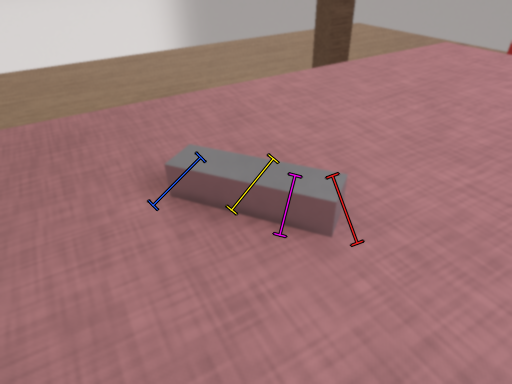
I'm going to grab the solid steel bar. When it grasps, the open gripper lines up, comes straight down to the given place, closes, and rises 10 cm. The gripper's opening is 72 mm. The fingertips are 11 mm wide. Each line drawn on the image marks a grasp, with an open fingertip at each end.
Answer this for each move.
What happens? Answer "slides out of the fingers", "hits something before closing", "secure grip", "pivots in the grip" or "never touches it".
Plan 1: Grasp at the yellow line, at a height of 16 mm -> secure grip
